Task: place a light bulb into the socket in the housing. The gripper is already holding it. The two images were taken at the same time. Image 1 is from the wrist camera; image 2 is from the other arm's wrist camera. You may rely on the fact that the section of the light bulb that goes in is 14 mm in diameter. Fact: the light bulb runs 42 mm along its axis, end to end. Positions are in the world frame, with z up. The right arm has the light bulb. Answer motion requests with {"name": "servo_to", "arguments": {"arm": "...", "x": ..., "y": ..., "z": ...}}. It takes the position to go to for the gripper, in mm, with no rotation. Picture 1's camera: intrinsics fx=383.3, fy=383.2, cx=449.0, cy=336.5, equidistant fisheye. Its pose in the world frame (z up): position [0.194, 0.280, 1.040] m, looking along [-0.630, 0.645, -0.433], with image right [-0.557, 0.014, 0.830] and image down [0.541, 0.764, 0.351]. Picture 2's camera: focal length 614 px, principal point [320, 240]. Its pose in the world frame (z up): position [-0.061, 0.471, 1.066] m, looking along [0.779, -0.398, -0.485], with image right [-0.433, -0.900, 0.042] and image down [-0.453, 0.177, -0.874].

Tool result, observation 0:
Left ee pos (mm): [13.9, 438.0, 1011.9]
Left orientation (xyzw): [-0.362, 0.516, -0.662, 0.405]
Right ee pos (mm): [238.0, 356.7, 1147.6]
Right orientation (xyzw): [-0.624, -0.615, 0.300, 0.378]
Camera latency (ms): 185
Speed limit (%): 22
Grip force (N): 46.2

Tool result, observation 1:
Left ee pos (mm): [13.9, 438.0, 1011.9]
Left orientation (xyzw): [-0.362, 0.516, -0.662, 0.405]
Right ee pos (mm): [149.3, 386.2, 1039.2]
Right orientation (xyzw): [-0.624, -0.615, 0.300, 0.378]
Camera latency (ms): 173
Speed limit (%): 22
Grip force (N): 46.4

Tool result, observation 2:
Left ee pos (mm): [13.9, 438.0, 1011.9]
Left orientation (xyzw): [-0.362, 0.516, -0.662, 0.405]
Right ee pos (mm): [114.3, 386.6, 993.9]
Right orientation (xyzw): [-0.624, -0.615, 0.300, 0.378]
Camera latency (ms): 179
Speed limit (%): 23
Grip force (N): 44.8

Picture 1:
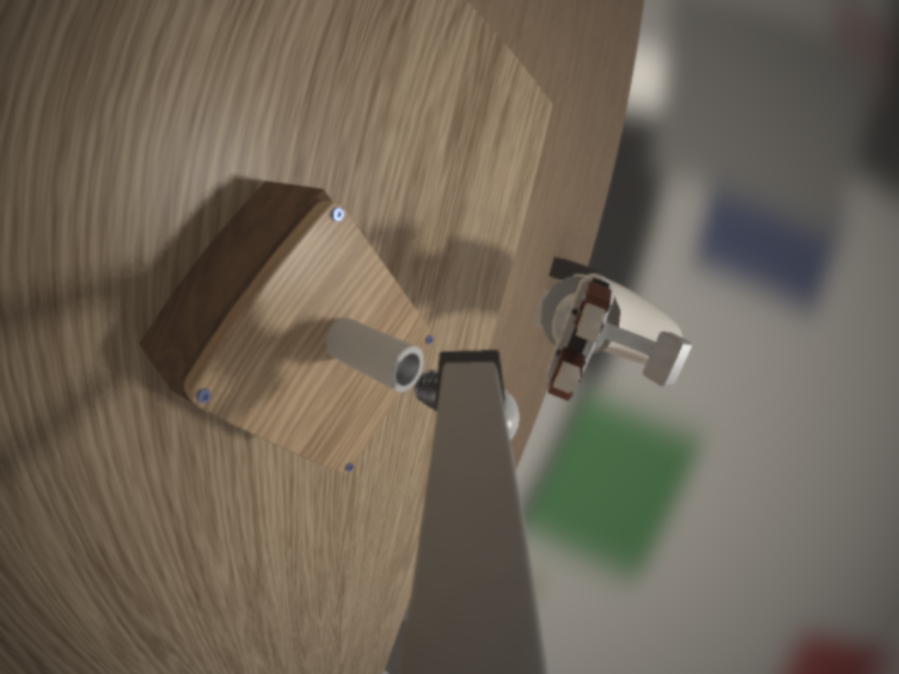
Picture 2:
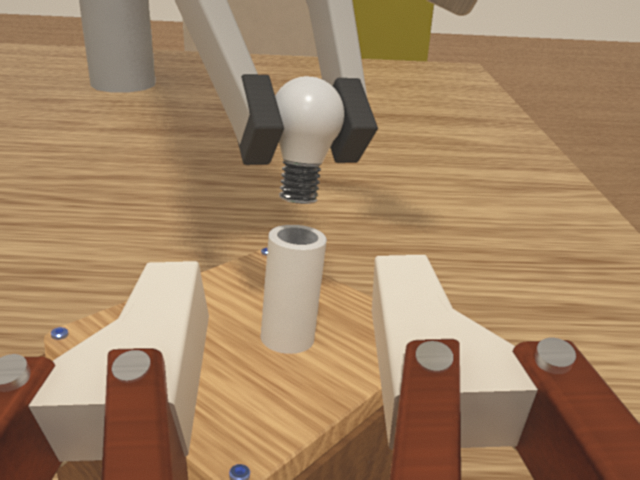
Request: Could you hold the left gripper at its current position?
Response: {"name": "servo_to", "arguments": {"arm": "left", "x": 13.9, "y": 438.0, "z": 1011.9}}

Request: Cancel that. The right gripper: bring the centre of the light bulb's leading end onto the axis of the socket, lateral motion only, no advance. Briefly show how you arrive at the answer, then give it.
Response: Now at [114.3, 386.6, 993.9]
Move by [-3.2, 0.3, 0.2]
x: 114.3 - 3.2 = 111.1
y: 386.6 + 0.3 = 386.9
z: 993.9 + 0.2 = 994.1
Answer: {"name": "servo_to", "arguments": {"arm": "right", "x": 111.1, "y": 386.9, "z": 994.1}}

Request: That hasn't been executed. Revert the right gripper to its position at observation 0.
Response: {"name": "servo_to", "arguments": {"arm": "right", "x": 238.0, "y": 356.7, "z": 1147.6}}
